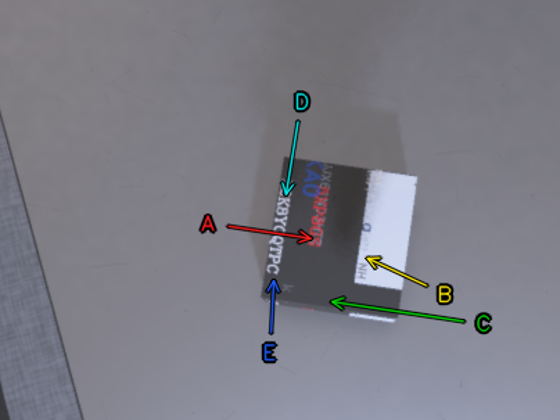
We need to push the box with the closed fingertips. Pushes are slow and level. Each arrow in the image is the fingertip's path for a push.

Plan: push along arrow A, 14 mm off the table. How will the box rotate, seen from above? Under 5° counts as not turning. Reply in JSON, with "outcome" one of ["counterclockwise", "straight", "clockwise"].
{"outcome": "straight"}
